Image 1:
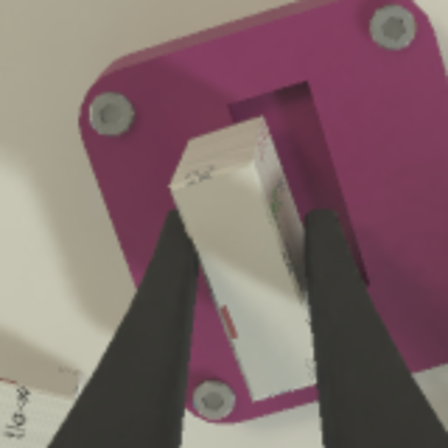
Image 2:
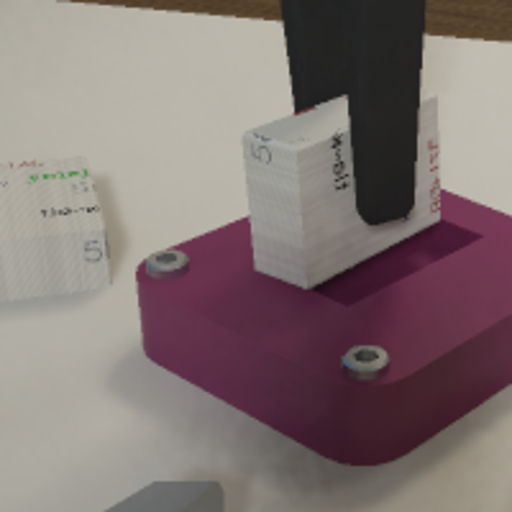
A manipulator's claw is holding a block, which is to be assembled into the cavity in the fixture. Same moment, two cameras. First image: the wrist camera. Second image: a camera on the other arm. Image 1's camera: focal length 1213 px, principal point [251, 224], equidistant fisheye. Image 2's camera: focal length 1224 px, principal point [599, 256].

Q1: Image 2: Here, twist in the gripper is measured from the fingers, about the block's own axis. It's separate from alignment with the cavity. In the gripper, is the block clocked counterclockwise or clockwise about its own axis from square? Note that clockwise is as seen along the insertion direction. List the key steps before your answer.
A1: Across its leading end, its midline runs from [329, 238] to [375, 254]
Square in the fingers, that would run from [338, 235] to [367, 257]
So it's rolled about 19° counterclockwise
Final answer: counterclockwise
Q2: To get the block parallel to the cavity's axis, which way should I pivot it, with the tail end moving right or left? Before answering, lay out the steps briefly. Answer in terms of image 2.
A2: Leading end at [352, 246]
20 mm back along its center line: [345, 127]
If it were straight, that would be at [351, 129]
The difference has a component of 6.7 px left
At about 6.74 px/mm, that's 6.7 / 6.74 = 1.0 mm
Its tail end leans asin(1.0 / 20) = 3° that way, so its leading end points right
Final answer: right
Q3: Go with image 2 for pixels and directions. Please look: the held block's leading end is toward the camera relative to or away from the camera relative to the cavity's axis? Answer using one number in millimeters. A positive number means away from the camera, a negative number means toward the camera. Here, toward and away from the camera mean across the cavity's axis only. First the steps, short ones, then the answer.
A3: Image 2: leading end at [352, 246], cavity at [392, 257]
Image 1: leading end at [263, 226], cavity at [300, 197]
Let g be the gap along the axis, d the offset away from image 2's camera, and s the offset to the right in image 2
s ≈ -6.2 mm
In image 2 it looks 1.7 mm out along the axis: 0.88 g + 0.47 d + 0.01 s = 1.7
In image 1 it looks -5.7 mm across the axis (right is positive): -0.82 d + 0.57 s = -5.7
Solving: g = 0.6 mm, d = 2.6 mm
Final answer: 2.6
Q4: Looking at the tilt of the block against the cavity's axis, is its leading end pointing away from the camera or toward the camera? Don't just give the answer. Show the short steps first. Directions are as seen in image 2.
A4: Leading end at [352, 246]
20 mm back along its center line: [345, 127]
If it were straight, that would be at [351, 129]
The difference has a component of 1.7 px away from the camera
At about 2.48 px/mm, that's 1.7 / 2.48 = 0.7 mm
Its tail end leans asin(0.7 / 20) = 2° that way, so its leading end points toward the camera
Final answer: toward
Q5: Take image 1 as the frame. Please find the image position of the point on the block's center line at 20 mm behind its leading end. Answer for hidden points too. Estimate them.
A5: [253, 278]
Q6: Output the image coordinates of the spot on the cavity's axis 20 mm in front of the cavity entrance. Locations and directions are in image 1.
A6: [304, 242]
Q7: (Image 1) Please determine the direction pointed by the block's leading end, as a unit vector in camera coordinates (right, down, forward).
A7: [0.07, -0.33, 0.94]
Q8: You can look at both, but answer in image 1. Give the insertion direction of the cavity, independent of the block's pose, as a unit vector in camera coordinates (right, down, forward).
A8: [0.01, -0.30, 0.95]
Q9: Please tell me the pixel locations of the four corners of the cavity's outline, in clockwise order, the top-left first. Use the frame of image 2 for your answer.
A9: [291, 280], [431, 214], [484, 236], [347, 306]
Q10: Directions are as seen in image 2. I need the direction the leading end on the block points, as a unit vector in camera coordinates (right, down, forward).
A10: [-0.03, 0.90, 0.44]
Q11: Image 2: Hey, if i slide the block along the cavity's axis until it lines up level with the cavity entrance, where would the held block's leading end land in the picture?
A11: [352, 249]
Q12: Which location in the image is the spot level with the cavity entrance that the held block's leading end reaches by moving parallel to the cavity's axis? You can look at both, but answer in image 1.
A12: [263, 225]
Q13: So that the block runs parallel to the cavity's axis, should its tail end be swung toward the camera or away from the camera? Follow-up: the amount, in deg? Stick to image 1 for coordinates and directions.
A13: toward, 1 degree
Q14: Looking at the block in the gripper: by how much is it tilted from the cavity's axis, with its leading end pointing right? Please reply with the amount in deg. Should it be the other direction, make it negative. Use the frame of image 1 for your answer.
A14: 3
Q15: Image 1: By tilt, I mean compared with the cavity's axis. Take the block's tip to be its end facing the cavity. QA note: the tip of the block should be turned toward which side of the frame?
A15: Left
